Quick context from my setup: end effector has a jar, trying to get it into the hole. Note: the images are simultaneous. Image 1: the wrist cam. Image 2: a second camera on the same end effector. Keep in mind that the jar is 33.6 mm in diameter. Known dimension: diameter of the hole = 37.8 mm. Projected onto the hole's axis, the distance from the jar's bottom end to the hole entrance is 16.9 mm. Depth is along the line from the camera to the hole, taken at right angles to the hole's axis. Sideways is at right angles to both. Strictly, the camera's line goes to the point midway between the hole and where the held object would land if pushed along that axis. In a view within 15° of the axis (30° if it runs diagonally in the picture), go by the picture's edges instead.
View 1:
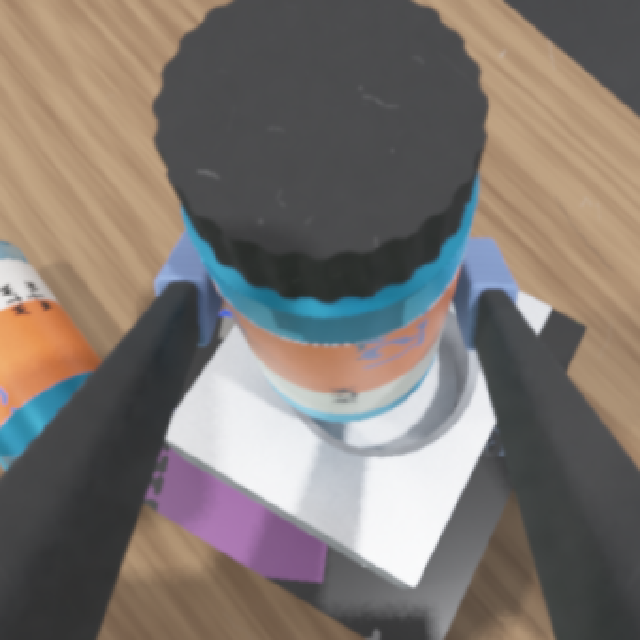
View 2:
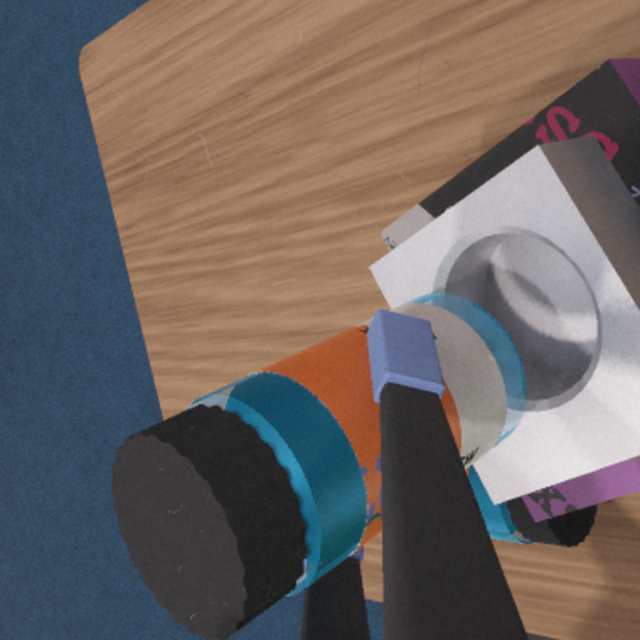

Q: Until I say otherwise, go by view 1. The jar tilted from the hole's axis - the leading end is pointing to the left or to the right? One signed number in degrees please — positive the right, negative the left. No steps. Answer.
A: 3

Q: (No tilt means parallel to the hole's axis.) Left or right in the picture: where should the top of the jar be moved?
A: Right

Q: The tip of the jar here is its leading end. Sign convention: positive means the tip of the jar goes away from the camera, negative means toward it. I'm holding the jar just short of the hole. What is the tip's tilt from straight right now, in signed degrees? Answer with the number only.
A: 2

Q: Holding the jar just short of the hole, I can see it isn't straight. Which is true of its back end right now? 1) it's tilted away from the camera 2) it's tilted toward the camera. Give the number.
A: 2

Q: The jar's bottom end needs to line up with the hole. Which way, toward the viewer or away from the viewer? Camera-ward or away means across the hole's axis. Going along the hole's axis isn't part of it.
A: away

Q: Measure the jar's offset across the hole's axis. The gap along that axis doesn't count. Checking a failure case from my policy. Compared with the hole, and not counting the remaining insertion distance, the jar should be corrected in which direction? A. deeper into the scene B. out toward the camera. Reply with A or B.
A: A
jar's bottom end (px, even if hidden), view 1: (347, 333)
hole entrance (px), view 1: (380, 355)
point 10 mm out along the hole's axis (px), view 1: (383, 339)
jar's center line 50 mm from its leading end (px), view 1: (335, 216)
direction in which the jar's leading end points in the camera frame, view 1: [-0.04, 0.39, 0.92]
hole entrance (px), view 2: (510, 319)
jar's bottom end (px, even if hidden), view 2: (458, 367)
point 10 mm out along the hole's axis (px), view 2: (485, 330)
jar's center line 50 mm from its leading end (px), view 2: (291, 466)
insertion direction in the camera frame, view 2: [0.71, -0.17, 0.68]
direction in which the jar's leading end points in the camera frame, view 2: [0.70, -0.22, 0.67]
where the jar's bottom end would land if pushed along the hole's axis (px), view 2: (501, 346)
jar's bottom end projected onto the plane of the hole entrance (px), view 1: (346, 359)

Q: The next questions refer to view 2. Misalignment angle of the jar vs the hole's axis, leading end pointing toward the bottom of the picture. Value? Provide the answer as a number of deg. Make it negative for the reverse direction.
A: -3

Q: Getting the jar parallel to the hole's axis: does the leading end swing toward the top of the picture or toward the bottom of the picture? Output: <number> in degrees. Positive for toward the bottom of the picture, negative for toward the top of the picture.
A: 3
